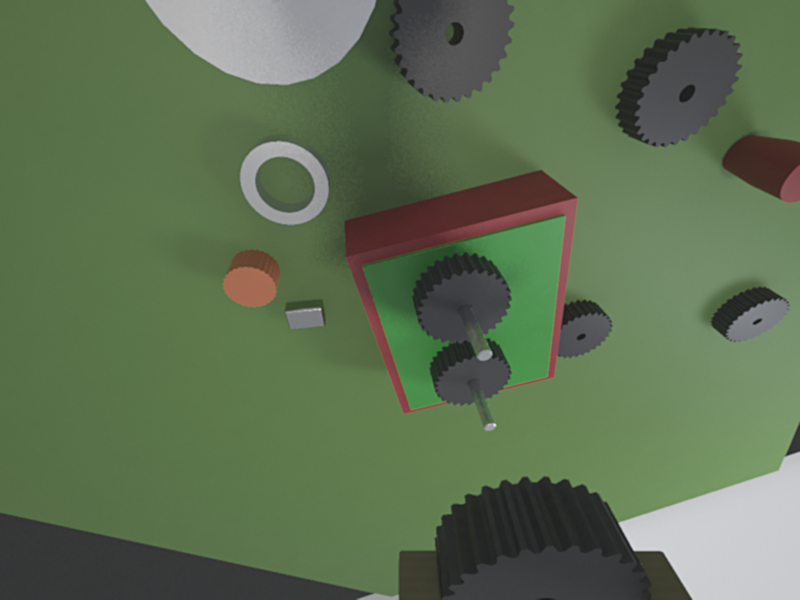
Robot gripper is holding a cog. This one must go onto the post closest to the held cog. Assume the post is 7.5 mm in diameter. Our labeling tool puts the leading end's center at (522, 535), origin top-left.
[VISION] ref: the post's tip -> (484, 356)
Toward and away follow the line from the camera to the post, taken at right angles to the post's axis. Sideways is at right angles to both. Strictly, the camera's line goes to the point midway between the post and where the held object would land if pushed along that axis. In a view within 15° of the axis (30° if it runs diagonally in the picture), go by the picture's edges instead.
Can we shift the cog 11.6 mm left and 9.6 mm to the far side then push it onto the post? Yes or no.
No. That move goes the wrong way. Tilt the cog's tail end 3° right and 15° to the far side, pivoting on its leading end. Move the cog 11.6 mm right and 9.6 mm to the far side. Then slide it straight on.
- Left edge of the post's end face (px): (478, 358)
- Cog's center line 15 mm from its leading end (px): (539, 592)
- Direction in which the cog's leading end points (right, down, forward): [0.00, -0.44, 0.90]
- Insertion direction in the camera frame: [-0.14, -0.63, 0.77]
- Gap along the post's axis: 76.3 mm
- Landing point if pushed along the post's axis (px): (457, 352)
